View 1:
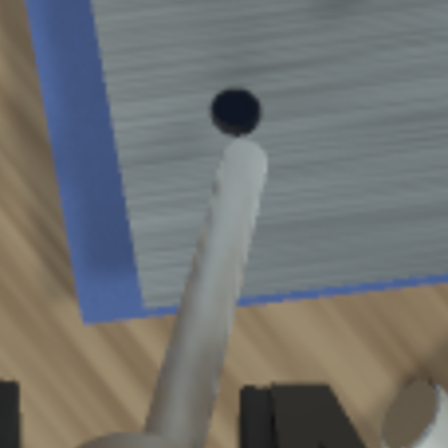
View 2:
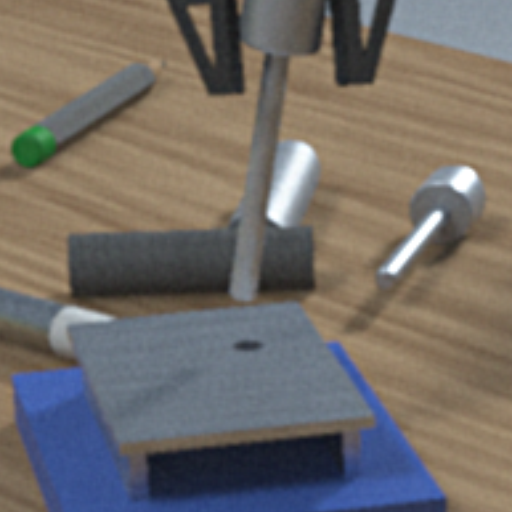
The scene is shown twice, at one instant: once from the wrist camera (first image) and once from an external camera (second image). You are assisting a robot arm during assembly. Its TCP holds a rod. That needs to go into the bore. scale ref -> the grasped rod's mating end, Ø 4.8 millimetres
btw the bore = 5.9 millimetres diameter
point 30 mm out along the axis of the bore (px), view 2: (241,192)
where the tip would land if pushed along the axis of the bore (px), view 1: (242,112)
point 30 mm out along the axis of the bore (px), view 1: (247,282)
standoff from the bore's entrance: 9.6 mm
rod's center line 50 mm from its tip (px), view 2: (280,36)
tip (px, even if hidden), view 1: (245,158)
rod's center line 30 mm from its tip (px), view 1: (196,350)

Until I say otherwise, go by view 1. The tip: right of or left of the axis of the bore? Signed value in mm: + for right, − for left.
0.7

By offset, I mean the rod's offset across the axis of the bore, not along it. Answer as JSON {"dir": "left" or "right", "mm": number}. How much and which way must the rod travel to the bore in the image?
{"dir": "left", "mm": 0.7}
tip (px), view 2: (242,297)
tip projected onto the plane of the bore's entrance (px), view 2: (244,345)

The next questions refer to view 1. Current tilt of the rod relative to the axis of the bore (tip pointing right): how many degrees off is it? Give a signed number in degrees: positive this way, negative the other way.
10

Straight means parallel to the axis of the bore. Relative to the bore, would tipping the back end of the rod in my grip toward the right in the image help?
Yes
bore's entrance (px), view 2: (248,345)
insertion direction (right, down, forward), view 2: [0.01, 0.92, 0.39]
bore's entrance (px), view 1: (235,112)
